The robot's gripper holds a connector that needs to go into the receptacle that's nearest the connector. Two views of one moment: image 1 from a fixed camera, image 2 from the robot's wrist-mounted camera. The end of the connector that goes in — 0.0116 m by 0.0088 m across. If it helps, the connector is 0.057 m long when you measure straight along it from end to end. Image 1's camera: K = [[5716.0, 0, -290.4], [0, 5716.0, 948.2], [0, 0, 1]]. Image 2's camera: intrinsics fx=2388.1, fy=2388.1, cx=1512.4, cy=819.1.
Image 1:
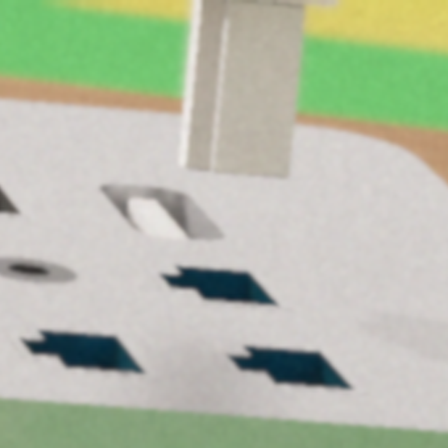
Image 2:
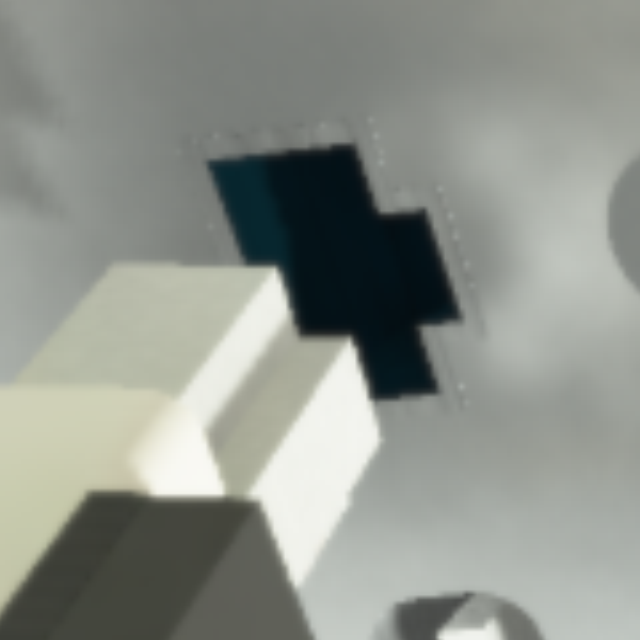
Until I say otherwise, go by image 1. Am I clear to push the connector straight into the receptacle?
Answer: No. Tilt the connector's back end 3.3 degrees right and 10.8 degrees to the near side, pivoting on its tip. Roll it 8.8 degrees counterclockwise, as seen from its back end. Shift the connector 0.0019 m to the near side. Then guide it straight in.
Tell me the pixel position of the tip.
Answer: (244, 173)
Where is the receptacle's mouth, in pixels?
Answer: (226, 286)
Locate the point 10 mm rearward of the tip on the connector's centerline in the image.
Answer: (255, 58)
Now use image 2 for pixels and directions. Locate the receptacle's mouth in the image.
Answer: (326, 279)
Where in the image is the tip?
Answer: (237, 384)
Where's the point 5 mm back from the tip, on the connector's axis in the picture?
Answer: (195, 444)
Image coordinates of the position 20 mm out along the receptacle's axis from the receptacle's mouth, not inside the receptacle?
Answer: (118, 424)
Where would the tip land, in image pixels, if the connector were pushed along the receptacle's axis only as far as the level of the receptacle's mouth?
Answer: (329, 317)
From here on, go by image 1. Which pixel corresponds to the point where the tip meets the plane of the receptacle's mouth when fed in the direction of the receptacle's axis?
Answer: (227, 281)
